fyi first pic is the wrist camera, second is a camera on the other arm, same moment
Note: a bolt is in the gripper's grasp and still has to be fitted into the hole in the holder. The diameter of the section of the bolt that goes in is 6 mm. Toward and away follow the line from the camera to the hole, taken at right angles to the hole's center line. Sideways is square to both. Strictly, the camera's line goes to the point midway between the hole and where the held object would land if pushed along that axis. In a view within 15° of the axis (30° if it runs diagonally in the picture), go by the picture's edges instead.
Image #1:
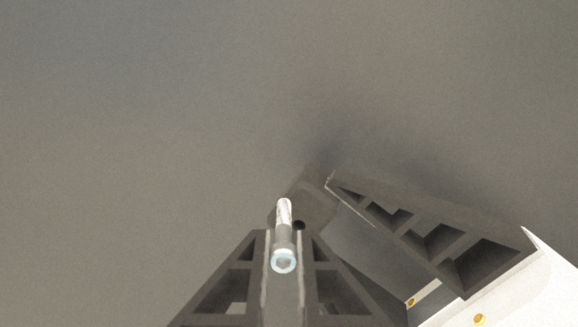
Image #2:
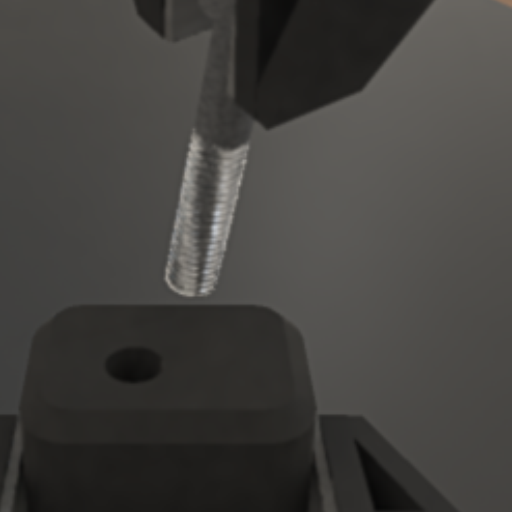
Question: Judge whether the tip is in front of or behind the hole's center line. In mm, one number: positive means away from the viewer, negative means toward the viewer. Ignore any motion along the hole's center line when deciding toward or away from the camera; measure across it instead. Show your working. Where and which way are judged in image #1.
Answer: Image #1: tip at (284, 203), hole at (298, 226)
Image #2: tip at (190, 280), hole at (134, 364)
Let g be the gap along the axis, d the offset away from image #1's camera, and s the offset to the right in image #1
s ≈ -9.9 mm
In image #1 it looks -6.3 mm out along the axis: 0.54 g + 0.84 d + 0.05 s = -6.3
In image #2 it looks 9.2 mm out along the axis: 0.8 g - 0.12 d - 0.59 s = 9.2
Solving: g = 2.9 mm, d = -8.8 mm
Final answer: -8.8
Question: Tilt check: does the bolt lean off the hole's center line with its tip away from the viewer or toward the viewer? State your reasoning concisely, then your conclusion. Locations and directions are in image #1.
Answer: If it were straight, the bolt would be seen about 31° from end-on
It's seen about 27° from end-on
Its back end leans 31 - 27 = 4° toward the viewer, so its tip points away from the viewer
Final answer: away
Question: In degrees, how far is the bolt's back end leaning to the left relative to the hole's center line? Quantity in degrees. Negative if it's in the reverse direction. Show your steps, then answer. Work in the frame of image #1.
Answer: Tip at (284, 203)
30 mm back along its center line: (283, 243)
If it were straight, that would be at (263, 242)
The difference has a component of 18.9 px to the right
At about 2.9 px/mm, that's 18.9 / 2.9 = 6.5 mm
Its back end leans asin(6.5 / 30) = 13° that way, so its tip points to the left
Final answer: -13
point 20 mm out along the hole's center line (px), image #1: (288, 252)
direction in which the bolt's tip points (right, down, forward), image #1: [-0.01, -0.35, 0.94]
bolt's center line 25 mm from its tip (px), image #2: (229, 98)
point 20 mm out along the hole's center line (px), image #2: (131, 195)
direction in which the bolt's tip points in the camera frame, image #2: [-0.14, 0.78, 0.61]
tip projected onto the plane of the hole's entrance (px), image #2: (190, 302)
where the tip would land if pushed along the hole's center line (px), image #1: (285, 200)
